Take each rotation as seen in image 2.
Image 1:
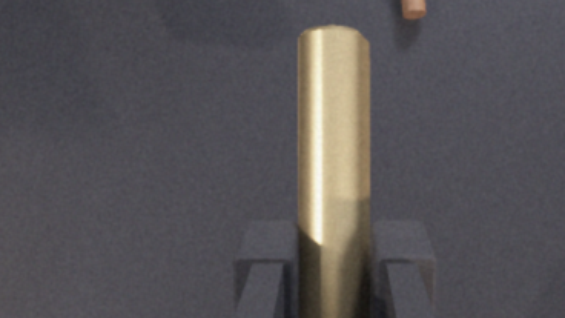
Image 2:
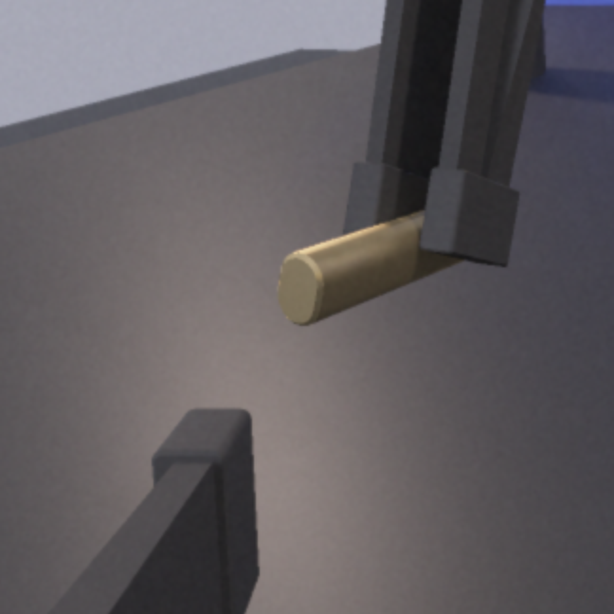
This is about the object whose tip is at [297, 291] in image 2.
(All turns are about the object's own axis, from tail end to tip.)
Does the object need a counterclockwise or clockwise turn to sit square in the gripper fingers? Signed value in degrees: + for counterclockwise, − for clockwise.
17
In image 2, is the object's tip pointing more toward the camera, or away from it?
toward
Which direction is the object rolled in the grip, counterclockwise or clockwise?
clockwise
